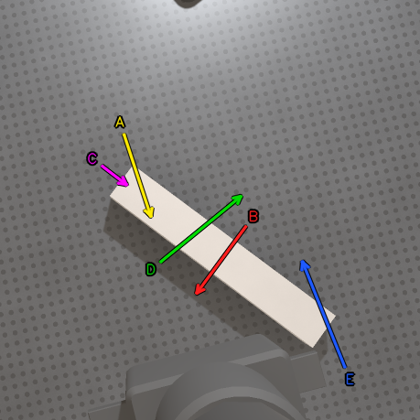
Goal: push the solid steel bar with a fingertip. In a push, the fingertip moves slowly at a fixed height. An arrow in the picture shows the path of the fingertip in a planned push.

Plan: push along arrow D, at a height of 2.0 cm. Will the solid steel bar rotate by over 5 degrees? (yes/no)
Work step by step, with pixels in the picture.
The push goes from [160, 261] to [240, 196].
In the picture, it goes mostly right.
The center of mass is at [219, 255].
The push's line passes above the center of mass.
Pushing right, above the center of mass, turns it clockwise.
Answer: yes
